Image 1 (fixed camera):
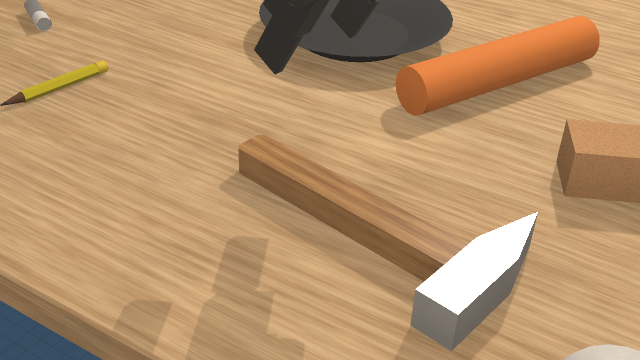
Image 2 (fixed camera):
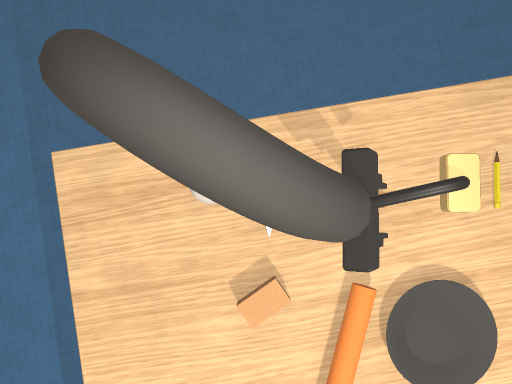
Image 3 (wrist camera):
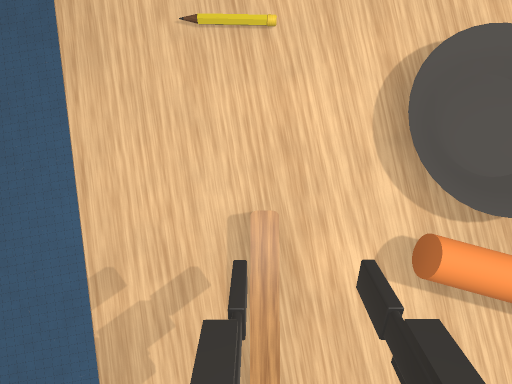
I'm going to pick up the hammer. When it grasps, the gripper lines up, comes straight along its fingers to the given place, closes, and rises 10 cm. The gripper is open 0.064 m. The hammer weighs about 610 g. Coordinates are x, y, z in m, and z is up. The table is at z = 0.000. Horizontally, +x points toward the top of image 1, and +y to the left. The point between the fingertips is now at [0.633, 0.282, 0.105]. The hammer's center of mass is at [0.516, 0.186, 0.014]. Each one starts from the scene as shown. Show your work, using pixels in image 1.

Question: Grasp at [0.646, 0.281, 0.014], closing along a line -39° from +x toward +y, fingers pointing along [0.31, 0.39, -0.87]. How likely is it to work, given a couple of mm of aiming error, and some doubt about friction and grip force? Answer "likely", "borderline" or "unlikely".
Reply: Open fingertips: [276, 166] and [332, 130]
Their height above the table: 0.014 m
Way in: a finger hits the hammer at [287, 171].
Answer: unlikely

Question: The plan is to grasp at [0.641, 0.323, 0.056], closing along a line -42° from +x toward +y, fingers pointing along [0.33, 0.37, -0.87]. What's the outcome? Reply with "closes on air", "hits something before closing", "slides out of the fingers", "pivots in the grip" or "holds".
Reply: Open fingertips: [210, 117] and [277, 84]
Their height above the table: 0.056 m
Way in: clear.
Between the pads: nothing. They close 0.060 m to the side of it.
Answer: closes on air

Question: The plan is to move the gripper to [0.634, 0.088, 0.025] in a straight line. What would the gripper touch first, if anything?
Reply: Path of the gripper's tip: [307, 42] to [577, 151]
Height above the table: 0.105 m to 0.025 m
After 0.169 m, a finger hits the box at [567, 120].
Answer: The box
